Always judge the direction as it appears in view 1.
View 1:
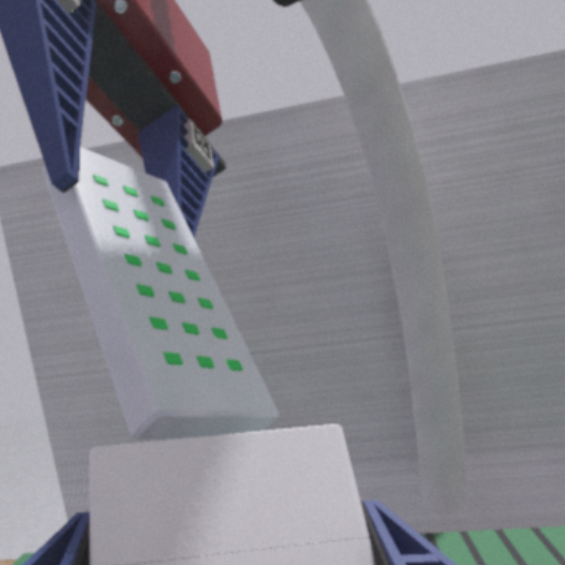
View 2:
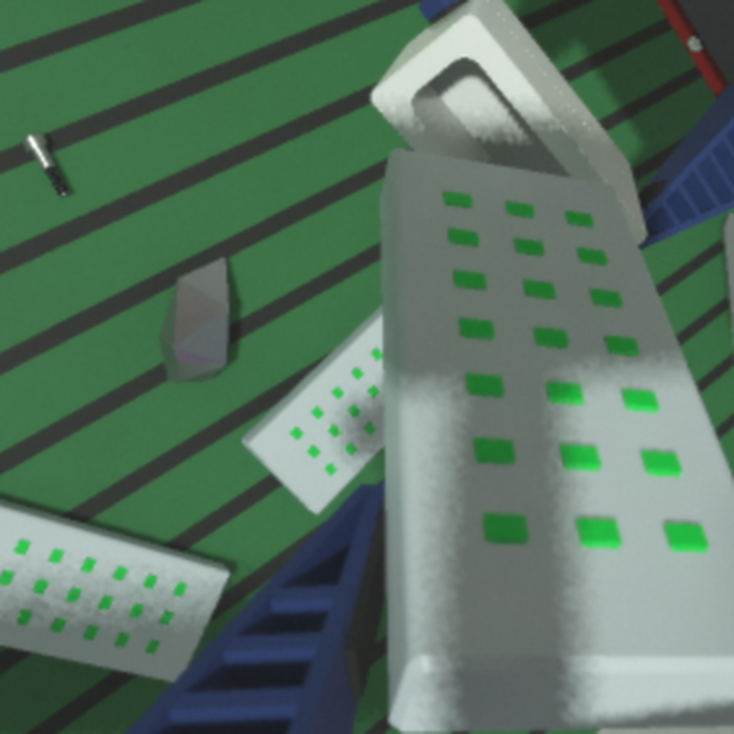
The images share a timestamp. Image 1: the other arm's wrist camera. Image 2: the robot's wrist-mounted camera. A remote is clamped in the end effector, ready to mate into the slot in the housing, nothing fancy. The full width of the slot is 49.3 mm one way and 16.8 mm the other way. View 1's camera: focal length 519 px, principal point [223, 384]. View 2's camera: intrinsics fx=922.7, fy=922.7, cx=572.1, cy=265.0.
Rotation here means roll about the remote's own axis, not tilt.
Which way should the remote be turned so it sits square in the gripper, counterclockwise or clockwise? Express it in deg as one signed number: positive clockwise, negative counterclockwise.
18.7
